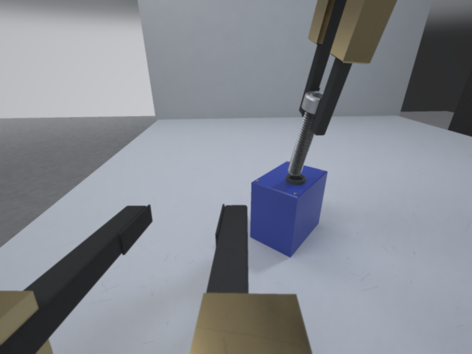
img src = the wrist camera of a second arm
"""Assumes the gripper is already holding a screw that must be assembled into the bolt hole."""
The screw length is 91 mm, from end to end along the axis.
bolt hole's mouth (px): [295, 176]
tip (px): [294, 171]
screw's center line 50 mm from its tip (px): [306, 134]
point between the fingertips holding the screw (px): [310, 122]
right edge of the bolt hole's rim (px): [302, 177]
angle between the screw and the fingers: 0 deg
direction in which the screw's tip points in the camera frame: [-0.09, 0.75, 0.66]
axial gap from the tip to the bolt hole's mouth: 8 mm
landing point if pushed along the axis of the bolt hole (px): [293, 177]
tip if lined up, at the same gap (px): [296, 170]

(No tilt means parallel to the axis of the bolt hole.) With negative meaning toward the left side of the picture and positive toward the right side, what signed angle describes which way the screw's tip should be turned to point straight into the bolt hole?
+9°

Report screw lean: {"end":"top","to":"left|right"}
{"end":"top","to":"right"}

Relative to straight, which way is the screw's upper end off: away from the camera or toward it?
Its upper end is off toward the camera.

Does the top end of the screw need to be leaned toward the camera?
No

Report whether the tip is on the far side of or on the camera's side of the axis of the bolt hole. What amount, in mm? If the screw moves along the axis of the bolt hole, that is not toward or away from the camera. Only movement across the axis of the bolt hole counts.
Unclear from this view: somewhere between 8 mm to the camera's side and 4 mm to the far side. I'd look again from closer, or from another side.
